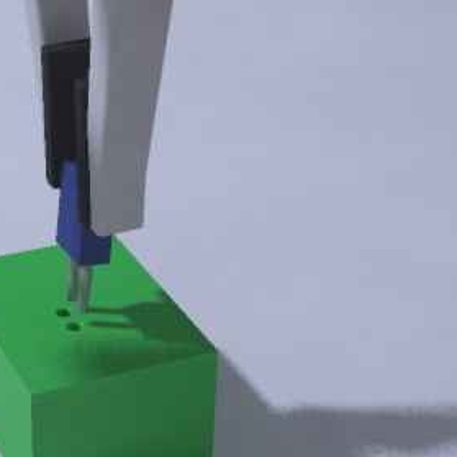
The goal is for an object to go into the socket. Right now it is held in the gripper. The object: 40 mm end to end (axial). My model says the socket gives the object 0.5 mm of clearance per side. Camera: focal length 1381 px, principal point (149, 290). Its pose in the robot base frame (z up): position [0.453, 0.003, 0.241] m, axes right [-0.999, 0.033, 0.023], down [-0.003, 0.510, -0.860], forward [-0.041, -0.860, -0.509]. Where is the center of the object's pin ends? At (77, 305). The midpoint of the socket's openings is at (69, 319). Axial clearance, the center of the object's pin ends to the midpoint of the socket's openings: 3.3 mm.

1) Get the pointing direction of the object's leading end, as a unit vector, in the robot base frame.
[0.09, 0.10, -0.99]

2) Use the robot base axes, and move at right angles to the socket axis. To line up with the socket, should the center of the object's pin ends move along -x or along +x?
+x

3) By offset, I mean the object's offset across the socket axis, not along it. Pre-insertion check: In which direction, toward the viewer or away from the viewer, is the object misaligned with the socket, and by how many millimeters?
Away from the viewer, 2 mm

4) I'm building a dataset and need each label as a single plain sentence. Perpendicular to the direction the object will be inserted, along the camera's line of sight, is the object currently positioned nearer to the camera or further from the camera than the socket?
It is positioned further from the camera.

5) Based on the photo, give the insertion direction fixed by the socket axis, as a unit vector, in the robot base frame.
[0.00, 0.00, -1.00]

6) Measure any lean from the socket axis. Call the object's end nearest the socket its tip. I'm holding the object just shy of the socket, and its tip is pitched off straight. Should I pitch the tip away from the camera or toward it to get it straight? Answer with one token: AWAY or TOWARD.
AWAY

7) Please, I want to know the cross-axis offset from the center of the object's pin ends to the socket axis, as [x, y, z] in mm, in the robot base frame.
[2.2, 2.0, 0.0]

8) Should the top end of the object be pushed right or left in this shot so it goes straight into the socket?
Left.

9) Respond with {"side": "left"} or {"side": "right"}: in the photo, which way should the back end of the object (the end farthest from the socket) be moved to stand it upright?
{"side": "left"}

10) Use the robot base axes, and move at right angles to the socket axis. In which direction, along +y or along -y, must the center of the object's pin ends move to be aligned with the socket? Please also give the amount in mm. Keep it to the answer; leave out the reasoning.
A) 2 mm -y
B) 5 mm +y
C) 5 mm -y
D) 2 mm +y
D

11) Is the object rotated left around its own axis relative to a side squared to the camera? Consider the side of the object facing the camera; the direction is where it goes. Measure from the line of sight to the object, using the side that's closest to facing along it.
no

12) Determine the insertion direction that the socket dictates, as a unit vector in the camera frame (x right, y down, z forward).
[-0.02, 0.86, 0.51]

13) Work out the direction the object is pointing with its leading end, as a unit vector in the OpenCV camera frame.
[-0.11, 0.90, 0.41]

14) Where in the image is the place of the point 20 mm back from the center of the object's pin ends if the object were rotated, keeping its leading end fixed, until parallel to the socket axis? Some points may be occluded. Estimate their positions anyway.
(77, 242)

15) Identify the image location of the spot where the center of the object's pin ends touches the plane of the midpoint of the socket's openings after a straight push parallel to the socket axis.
(77, 315)

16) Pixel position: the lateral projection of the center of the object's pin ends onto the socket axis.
(69, 309)
